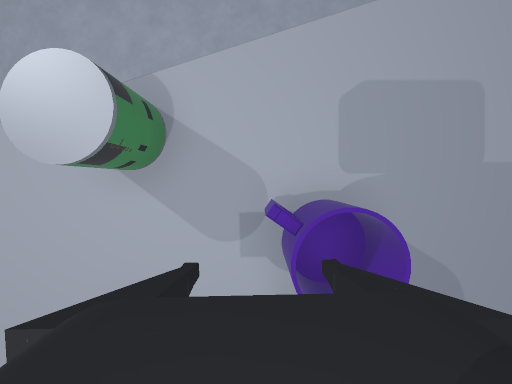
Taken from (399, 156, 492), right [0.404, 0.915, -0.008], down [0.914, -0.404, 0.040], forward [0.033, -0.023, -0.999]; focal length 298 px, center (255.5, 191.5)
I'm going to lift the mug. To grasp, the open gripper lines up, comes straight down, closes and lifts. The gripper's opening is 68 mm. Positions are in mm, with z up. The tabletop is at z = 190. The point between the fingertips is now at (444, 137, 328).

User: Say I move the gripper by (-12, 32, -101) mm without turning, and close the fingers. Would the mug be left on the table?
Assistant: Yes.

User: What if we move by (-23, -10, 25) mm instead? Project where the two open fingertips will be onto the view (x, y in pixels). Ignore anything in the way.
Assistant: (150, 250) and (294, 246)

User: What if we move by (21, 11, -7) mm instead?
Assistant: (234, 292) and (351, 289)

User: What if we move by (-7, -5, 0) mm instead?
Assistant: (186, 261) and (308, 258)

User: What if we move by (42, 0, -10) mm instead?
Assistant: (231, 328) and (346, 325)
